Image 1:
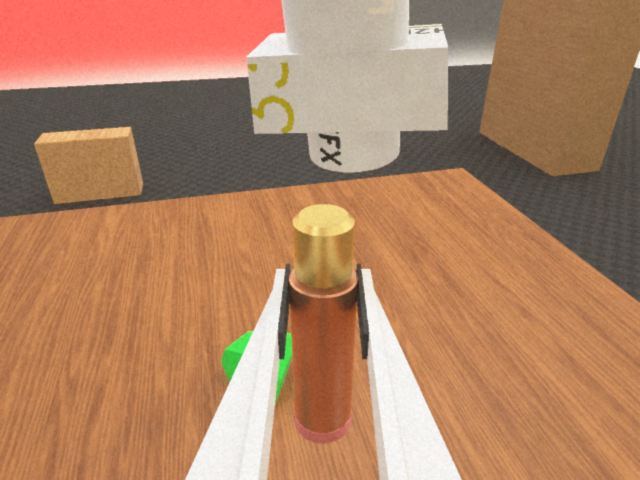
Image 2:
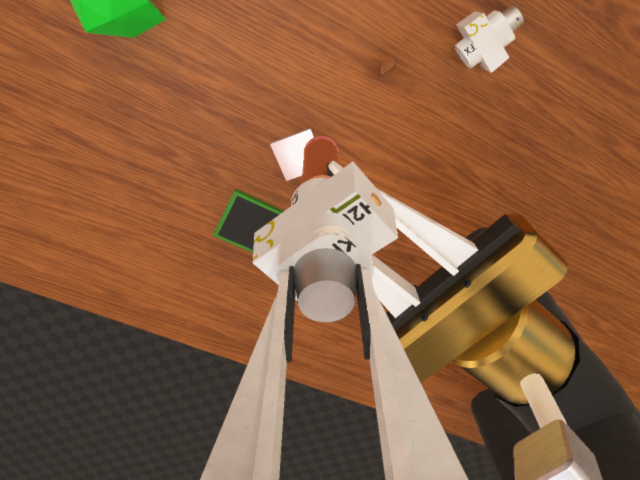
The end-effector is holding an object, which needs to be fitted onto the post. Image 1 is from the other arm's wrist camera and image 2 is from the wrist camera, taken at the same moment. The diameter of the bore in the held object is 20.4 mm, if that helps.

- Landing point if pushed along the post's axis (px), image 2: [321, 189]
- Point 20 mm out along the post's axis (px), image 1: [324, 156]
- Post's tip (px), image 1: [323, 215]
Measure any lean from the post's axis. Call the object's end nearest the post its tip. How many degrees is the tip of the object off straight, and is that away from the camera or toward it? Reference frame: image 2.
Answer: 7°, toward the camera
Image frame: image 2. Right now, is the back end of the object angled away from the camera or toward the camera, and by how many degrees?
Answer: Away from the camera, 7 degrees
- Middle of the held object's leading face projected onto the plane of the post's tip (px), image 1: [352, 202]
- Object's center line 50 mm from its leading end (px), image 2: [325, 277]
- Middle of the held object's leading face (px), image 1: [354, 152]
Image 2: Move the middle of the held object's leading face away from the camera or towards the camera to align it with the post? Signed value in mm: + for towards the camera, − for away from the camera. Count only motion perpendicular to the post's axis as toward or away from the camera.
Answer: -13.7
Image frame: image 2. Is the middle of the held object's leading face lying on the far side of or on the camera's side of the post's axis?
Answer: Camera's side
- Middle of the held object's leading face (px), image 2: [322, 204]
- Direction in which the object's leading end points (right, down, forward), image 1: [0.08, 0.82, 0.56]
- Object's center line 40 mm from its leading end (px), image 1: [347, 17]
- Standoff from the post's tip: 17.9 mm
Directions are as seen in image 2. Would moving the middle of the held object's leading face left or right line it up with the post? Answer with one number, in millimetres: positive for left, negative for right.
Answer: -0.2
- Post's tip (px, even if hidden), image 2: [323, 214]
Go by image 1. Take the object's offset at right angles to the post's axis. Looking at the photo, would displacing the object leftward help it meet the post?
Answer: Yes
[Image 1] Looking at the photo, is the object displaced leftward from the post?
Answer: No
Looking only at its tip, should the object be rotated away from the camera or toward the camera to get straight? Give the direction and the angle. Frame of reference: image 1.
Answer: Toward the camera, 5°
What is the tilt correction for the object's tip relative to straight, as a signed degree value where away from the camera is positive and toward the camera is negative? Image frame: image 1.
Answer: -5°
